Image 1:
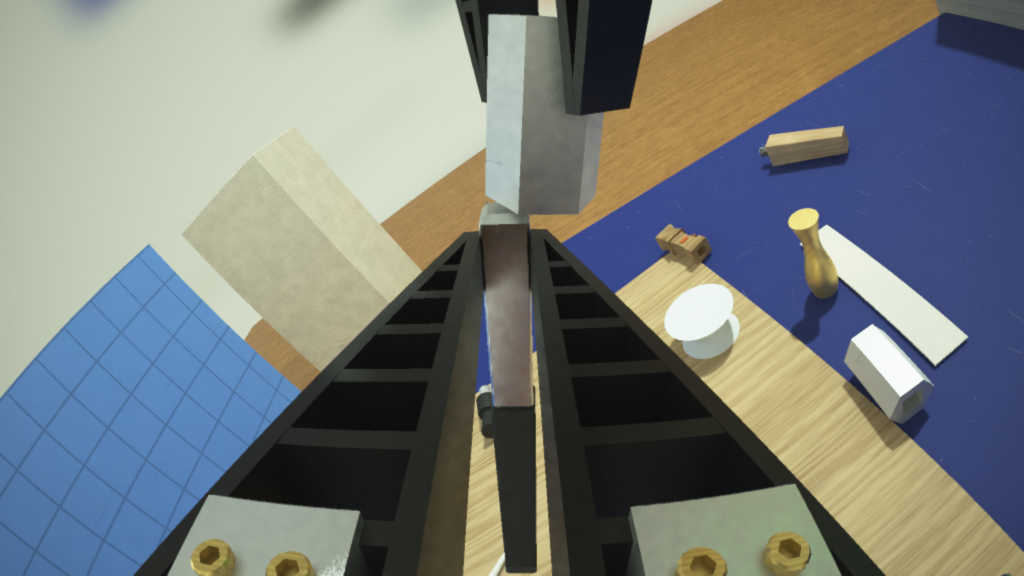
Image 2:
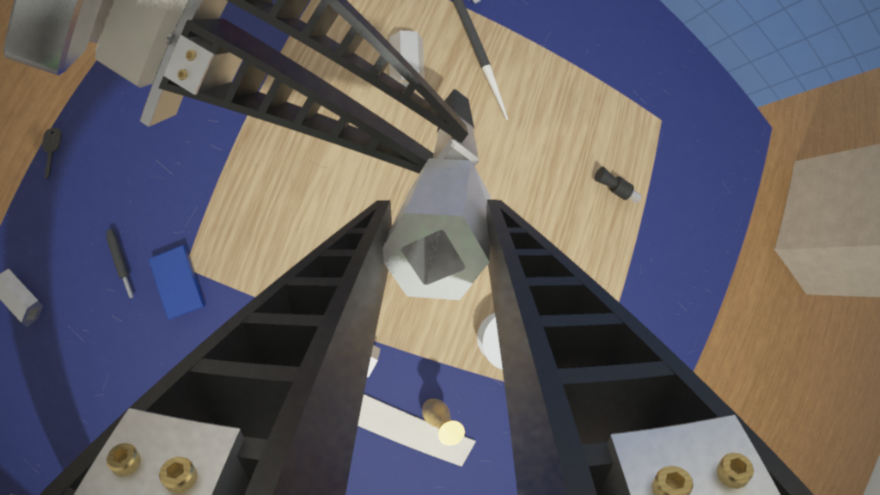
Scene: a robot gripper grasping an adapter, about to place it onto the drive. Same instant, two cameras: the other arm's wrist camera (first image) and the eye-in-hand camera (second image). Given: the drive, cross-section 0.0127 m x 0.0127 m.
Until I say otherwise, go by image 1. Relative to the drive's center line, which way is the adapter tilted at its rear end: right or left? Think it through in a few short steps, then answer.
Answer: Leading end at (541, 196)
30 mm back along its center line: (547, 83)
If it were straight, that would be at (538, 82)
The difference has a component of 8.7 px right
At about 4.09 px/mm, that's 8.7 / 4.09 = 2.1 mm
Its rear end leans asin(2.1 / 30) = 4° that way, so its leading end points left
Final answer: right
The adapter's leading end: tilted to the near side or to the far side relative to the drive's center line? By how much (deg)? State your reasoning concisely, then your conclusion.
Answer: If it were straight, the adapter would be seen about 71° from end-on
It's seen about 69° from end-on
Its rear end leans 71 - 69 = 2° to the near side, so its leading end points to the far side
Final answer: far side, 2°
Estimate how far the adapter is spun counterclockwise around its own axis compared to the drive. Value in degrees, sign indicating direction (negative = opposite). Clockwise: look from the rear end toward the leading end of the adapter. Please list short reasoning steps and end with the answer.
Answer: Across its leading end, its midline runs from (497, 187) to (587, 205)
Matched to the drive, that would run from (492, 194) to (589, 198)
So it's rolled about 24° clockwise
Final answer: -24
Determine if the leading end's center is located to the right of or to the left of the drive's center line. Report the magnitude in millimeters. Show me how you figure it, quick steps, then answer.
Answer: Leading end at (541, 196), drive at (504, 207)
Gap along the axis ≈ 1.2 mm
Pushed straight on, it lands at (541, 200)
Its miss has a component of 36.9 px right
Scale that way ≈ 3.84 px/mm
Offset = 36.9 / 3.84 = 9.6 mm
Final answer: right, 9.6 mm
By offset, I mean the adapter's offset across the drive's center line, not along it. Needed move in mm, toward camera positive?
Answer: 4.7 mm
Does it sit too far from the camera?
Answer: Yes.
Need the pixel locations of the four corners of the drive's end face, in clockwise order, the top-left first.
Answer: (485, 201), (525, 200), (525, 214), (482, 215)
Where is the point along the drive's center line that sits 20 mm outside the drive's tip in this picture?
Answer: (501, 131)
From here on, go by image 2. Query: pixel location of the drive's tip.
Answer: (455, 164)
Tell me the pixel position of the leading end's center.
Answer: (449, 193)
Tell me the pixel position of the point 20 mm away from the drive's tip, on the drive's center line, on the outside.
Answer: (454, 181)
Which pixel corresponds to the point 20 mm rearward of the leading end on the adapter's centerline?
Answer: (443, 216)
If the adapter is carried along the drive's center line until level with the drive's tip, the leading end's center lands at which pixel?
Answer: (449, 192)
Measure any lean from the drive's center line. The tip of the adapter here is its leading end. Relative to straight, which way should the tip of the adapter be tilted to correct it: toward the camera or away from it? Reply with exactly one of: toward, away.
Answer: away
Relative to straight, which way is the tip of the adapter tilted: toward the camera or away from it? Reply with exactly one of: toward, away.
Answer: toward
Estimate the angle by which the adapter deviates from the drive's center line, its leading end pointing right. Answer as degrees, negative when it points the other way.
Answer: 4
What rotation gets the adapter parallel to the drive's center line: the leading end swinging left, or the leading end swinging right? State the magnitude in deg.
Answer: left, 4°
